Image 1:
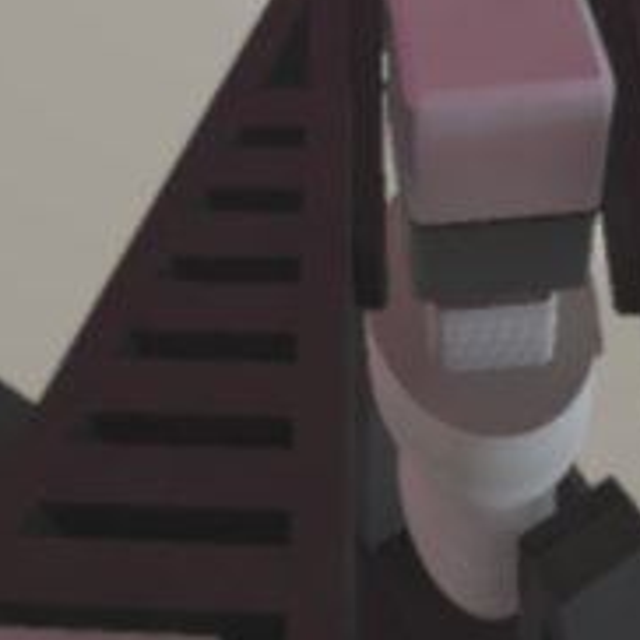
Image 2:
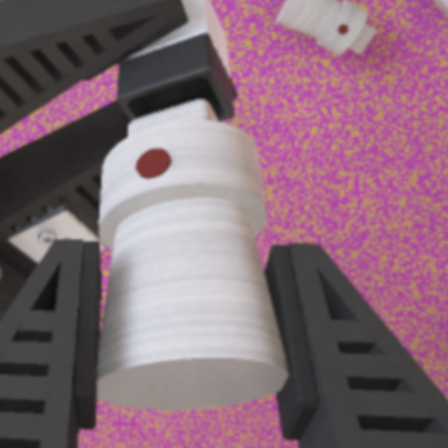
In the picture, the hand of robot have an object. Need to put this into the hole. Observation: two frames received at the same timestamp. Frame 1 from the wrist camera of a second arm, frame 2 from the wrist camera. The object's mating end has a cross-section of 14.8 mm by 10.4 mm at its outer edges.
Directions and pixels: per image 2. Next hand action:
It's lined up and straight, so slide it straight in.

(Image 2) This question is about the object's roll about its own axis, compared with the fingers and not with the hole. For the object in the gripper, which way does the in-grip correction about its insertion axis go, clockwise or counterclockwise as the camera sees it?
clockwise

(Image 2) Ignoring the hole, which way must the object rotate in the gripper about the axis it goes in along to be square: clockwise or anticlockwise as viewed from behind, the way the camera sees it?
clockwise

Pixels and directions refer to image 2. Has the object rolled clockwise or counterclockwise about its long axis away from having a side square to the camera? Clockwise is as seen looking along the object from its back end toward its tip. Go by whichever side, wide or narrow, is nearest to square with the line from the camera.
counterclockwise
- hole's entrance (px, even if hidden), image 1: (481, 197)
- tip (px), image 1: (479, 231)
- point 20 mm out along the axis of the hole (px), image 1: (477, 326)
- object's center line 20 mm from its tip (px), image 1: (477, 352)
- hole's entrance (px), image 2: (175, 108)
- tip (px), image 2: (176, 128)
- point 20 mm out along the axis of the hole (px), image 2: (178, 195)
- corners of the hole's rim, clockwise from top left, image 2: (124, 101), (206, 74), (226, 116), (148, 139)
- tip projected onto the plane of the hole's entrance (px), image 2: (175, 109)
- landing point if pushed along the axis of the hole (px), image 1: (480, 197)

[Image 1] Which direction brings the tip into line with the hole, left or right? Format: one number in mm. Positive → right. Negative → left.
0
